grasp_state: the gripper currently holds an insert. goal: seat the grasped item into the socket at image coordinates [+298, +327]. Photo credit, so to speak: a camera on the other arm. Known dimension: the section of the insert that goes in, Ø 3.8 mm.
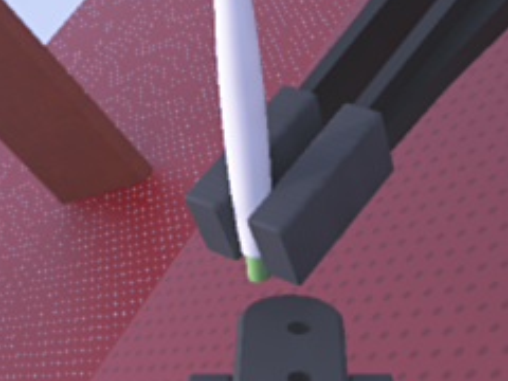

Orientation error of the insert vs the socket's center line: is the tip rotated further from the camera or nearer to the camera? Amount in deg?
0 degrees
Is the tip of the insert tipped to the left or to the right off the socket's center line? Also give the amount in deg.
right, 4 degrees
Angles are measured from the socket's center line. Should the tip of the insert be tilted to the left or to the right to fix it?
The tip should be tilted to the left.
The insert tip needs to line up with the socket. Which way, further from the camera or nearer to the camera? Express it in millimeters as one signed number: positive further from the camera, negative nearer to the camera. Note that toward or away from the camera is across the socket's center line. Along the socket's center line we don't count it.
-6.5
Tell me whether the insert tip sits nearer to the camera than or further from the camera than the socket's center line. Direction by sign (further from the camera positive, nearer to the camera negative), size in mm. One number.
6.5
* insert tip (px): [259, 276]
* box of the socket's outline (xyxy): [286, 321, 311, 334]
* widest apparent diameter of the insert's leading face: 22 px
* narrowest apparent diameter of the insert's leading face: 11 px
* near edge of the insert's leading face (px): [259, 282]
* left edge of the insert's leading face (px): [248, 277]
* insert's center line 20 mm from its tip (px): [249, 168]
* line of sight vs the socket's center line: 58 degrees
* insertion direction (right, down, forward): [0.00, 0.80, 0.60]
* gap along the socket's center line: 6.2 mm
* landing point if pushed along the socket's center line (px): [260, 307]
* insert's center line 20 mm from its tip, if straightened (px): [257, 167]
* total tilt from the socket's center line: 4 degrees
